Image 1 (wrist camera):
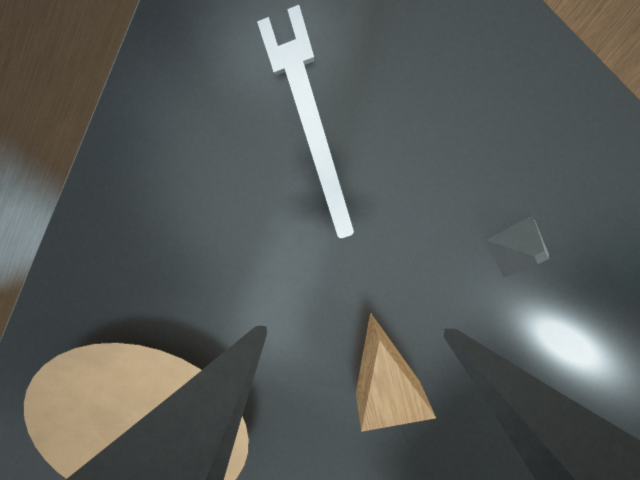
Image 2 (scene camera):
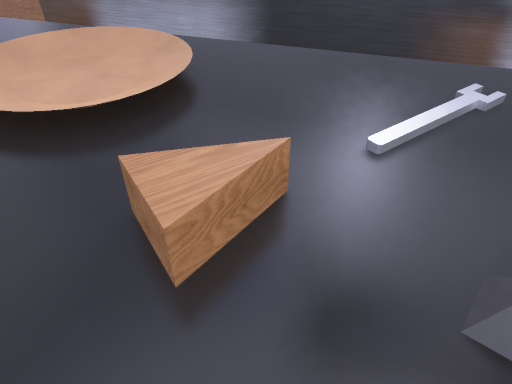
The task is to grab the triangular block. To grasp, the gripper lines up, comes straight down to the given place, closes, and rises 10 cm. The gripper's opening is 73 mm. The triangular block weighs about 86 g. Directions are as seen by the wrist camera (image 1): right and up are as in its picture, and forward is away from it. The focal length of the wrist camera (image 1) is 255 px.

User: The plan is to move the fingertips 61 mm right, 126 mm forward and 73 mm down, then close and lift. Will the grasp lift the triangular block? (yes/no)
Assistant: yes

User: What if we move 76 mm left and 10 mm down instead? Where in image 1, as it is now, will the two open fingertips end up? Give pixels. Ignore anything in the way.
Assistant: [81, 353] and [258, 355]

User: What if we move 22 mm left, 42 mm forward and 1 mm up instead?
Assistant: [244, 302] and [371, 304]

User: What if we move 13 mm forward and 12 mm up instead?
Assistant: [272, 294] and [430, 296]

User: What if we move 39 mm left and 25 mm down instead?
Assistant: [171, 390] and [348, 393]

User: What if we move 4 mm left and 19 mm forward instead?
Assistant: [265, 316] and [416, 318]

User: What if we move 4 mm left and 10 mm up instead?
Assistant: [256, 306] and [433, 309]
